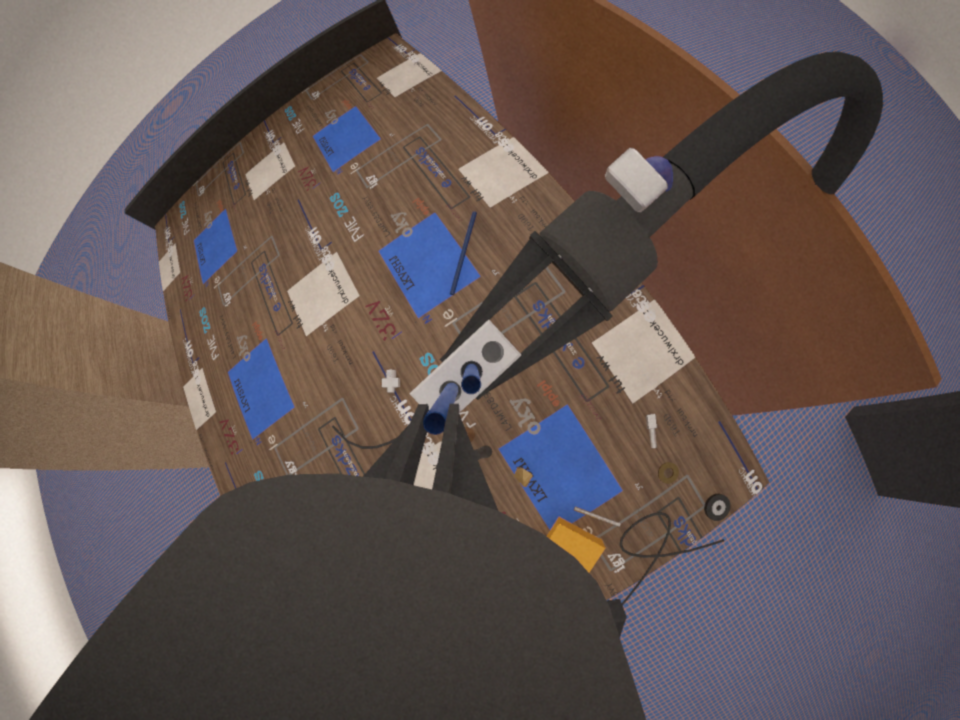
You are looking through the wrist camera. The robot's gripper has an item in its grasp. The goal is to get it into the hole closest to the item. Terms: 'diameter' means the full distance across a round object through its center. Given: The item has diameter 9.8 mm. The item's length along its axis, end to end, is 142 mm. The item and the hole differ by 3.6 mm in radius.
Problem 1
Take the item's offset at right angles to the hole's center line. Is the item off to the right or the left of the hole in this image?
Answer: The right
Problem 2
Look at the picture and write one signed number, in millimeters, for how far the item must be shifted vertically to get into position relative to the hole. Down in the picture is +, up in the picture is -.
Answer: +2 mm
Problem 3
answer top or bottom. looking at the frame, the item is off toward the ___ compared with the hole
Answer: top
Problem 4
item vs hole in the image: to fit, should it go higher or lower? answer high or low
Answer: low
